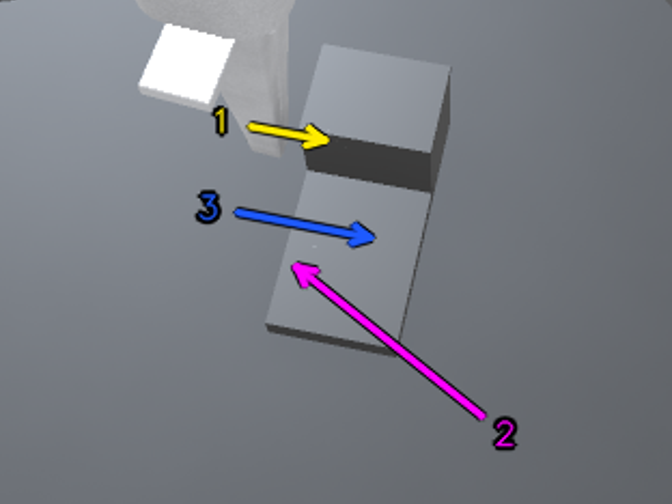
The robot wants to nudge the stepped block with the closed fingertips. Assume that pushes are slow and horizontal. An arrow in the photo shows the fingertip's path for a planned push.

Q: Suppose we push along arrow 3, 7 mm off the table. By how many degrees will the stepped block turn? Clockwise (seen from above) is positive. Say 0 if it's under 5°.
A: -36
